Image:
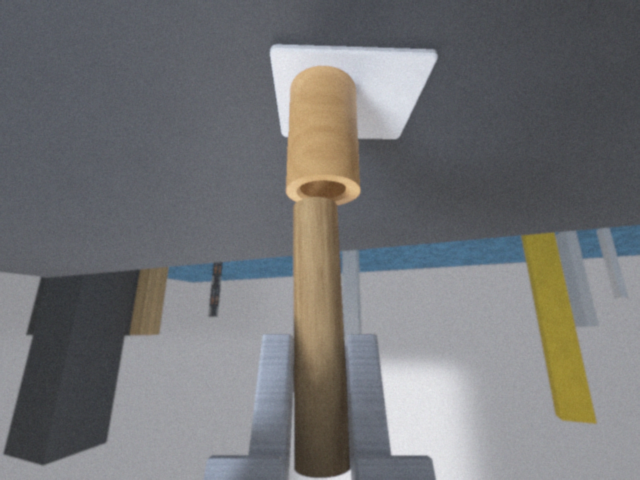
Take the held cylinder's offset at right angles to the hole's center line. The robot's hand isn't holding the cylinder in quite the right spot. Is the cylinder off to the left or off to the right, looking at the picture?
It's off to the left.
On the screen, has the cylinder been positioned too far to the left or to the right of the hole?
It has been positioned too far to the left.
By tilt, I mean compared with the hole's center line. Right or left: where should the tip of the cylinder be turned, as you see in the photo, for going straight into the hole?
right
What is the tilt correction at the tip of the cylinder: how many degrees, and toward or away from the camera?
4° toward the camera
